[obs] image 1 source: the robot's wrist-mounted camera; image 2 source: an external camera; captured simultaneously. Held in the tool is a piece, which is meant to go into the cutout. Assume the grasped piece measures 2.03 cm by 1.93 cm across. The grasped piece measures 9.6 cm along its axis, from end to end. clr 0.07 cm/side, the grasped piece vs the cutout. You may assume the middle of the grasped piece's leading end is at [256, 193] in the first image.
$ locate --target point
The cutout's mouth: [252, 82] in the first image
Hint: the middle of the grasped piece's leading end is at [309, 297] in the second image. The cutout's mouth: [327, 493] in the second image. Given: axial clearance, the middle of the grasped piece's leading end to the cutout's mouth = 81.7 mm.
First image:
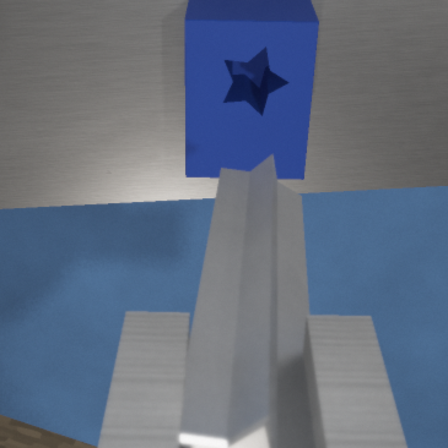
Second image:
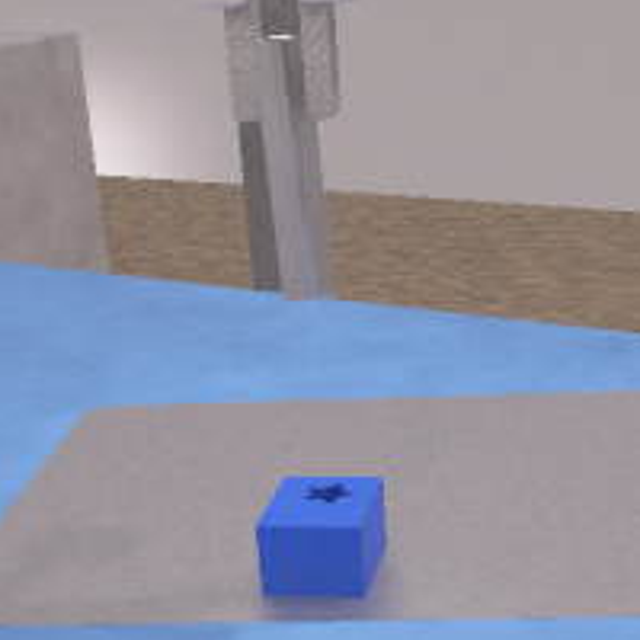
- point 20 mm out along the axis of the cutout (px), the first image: [254, 102]
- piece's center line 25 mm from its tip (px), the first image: [253, 238]
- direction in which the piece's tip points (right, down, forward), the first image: [0.08, -0.54, 0.84]
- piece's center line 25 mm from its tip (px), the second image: [301, 232]
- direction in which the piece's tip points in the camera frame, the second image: [0.11, 0.92, 0.37]
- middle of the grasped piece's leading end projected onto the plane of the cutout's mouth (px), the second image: [324, 494]
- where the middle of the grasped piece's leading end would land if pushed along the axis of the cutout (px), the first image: [249, 84]

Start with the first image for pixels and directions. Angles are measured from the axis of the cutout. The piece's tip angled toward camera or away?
away

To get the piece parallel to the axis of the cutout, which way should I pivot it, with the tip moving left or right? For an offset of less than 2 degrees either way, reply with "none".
left

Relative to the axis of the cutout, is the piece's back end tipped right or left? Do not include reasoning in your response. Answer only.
left

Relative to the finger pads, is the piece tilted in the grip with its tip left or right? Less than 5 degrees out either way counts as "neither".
neither
